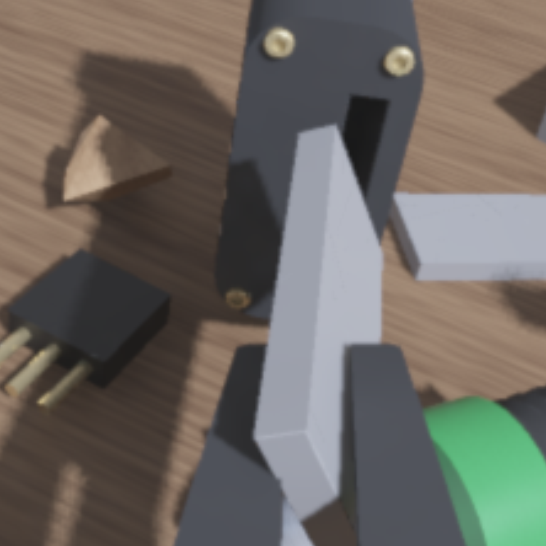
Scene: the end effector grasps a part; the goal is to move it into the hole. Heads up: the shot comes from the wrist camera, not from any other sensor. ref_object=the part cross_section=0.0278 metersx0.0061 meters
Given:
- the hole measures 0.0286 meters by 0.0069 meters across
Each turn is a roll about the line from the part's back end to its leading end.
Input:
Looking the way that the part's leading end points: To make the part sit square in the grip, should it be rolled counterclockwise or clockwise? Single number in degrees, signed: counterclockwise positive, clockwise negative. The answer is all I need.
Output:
-18

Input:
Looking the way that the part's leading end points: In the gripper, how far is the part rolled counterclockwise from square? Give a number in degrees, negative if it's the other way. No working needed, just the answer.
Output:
18
